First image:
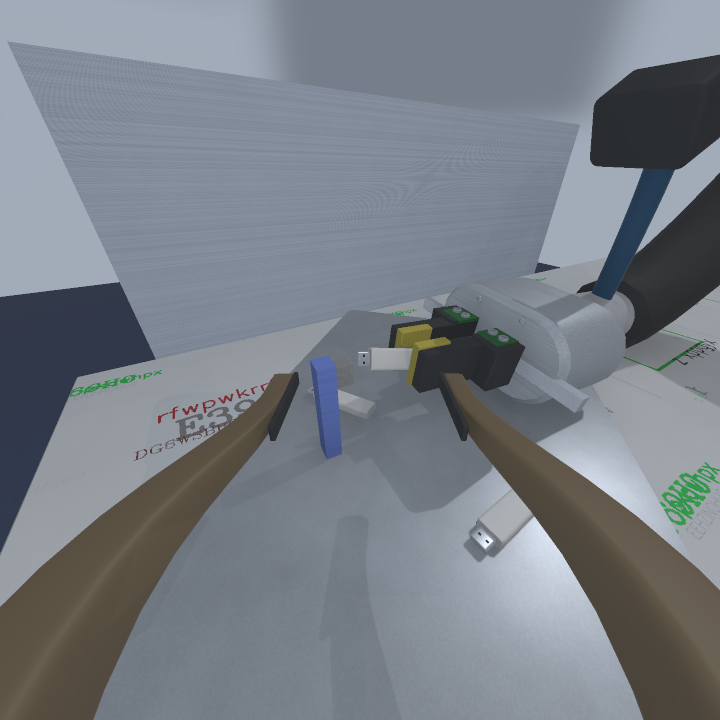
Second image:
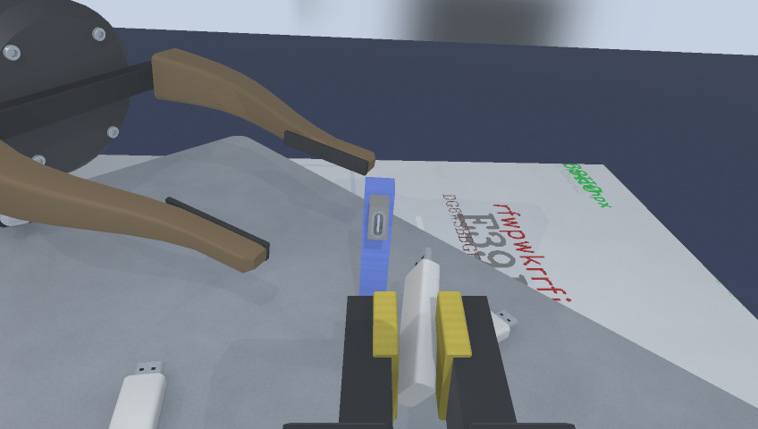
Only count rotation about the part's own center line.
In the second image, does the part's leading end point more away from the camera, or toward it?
away
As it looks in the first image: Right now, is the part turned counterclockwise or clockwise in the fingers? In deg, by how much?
counterclockwise, 29.5 deg
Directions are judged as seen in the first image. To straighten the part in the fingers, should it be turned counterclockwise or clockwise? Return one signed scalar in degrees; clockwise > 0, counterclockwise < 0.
29.5
